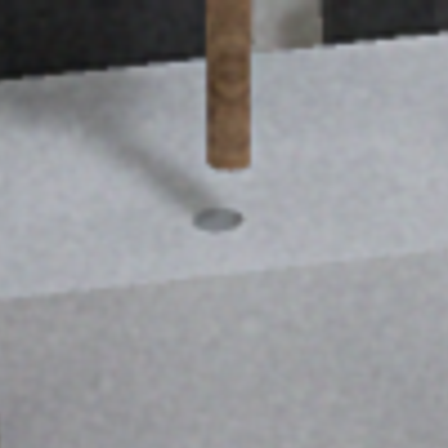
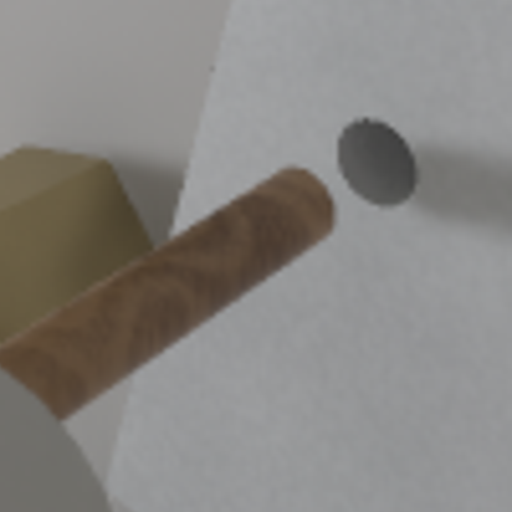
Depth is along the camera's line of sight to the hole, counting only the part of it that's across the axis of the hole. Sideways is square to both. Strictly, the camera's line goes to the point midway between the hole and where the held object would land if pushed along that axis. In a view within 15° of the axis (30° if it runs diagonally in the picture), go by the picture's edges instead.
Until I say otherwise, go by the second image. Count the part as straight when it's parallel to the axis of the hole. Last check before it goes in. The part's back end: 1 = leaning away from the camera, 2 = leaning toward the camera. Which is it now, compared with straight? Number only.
1
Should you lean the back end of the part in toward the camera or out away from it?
toward
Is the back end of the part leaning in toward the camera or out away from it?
away
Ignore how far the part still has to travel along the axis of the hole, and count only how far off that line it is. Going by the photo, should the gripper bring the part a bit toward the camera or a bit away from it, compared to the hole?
A bit toward the camera, 1.9 mm.
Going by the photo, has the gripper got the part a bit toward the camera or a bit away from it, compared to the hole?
A bit away from the camera, 1.9 mm.
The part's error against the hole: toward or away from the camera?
Away
